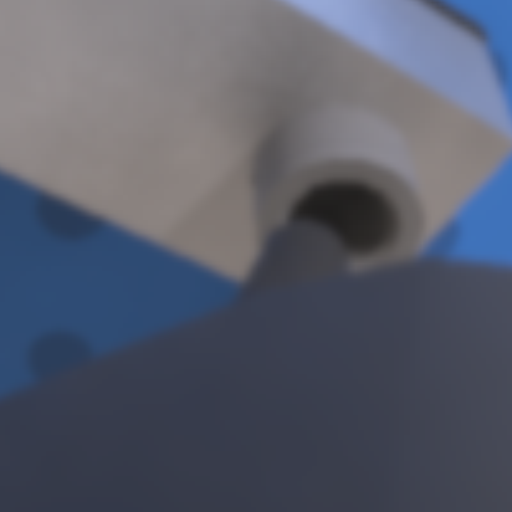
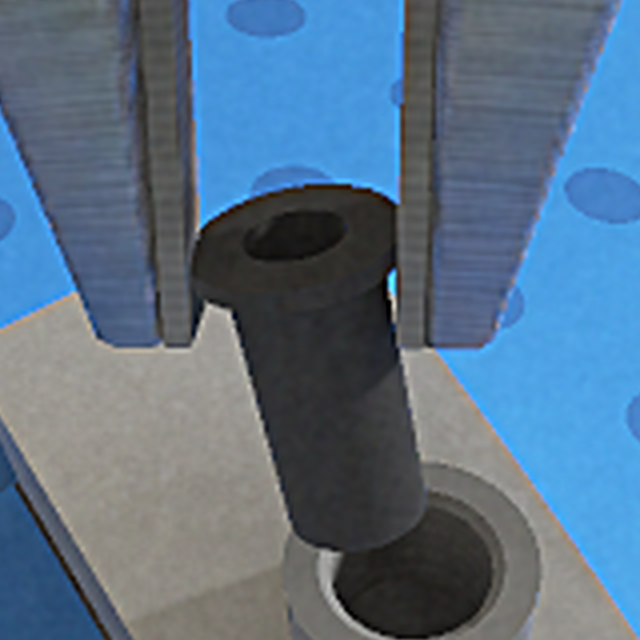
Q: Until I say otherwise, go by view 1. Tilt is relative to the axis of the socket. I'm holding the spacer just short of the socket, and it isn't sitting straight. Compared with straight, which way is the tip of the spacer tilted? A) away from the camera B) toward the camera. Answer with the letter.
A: A
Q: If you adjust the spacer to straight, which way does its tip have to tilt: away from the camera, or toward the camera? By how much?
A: Toward the camera, 14 degrees
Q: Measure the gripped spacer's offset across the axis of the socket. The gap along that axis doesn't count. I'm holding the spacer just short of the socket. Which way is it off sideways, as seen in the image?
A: Left.
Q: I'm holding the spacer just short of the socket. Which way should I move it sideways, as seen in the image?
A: Right.
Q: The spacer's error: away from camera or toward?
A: Toward the camera.
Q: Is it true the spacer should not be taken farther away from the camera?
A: No
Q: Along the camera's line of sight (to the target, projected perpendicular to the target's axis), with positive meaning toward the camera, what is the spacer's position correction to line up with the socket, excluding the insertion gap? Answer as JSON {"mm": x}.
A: {"mm": -0.7}
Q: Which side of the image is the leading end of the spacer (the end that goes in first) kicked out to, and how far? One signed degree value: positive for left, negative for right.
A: -14°
